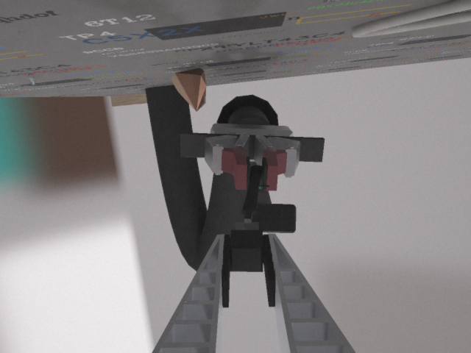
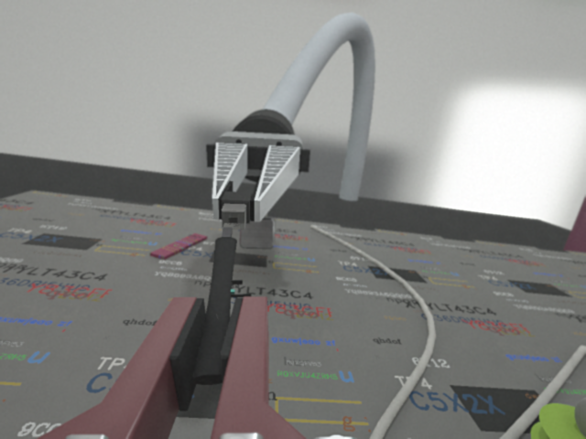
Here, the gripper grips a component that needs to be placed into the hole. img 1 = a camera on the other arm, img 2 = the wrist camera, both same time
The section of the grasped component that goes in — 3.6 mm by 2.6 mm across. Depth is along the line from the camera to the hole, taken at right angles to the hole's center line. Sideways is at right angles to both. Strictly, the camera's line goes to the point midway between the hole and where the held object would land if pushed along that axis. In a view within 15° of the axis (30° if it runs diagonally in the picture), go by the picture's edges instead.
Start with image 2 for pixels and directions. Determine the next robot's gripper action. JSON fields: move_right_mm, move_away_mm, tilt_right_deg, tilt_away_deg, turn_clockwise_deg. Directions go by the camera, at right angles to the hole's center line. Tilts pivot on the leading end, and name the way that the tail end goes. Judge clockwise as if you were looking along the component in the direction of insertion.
{"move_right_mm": 1.0, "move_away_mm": 3.3, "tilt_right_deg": -6, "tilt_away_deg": -4, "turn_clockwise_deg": -1}

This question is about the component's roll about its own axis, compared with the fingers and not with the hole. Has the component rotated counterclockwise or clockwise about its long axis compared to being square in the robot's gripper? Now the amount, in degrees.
Unclear from this view: somewhere between 20° clockwise and 13° counterclockwise. A closer look or another angle would help.
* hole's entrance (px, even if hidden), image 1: (247, 231)
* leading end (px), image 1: (247, 221)
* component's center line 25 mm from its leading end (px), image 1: (251, 197)
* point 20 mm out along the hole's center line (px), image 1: (247, 212)
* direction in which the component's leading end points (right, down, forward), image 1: [-0.12, 0.43, -0.89]
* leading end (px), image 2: (227, 229)
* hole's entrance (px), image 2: (233, 220)
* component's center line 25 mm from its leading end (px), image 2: (223, 267)
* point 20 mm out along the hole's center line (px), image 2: (226, 240)
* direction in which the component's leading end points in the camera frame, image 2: [-0.12, -0.49, 0.86]
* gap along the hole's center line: 16.9 mm
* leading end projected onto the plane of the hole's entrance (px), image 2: (232, 213)
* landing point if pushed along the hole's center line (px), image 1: (247, 237)

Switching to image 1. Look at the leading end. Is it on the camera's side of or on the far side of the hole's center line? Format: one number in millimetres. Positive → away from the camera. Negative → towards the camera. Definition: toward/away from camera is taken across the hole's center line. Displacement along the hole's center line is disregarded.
3.5
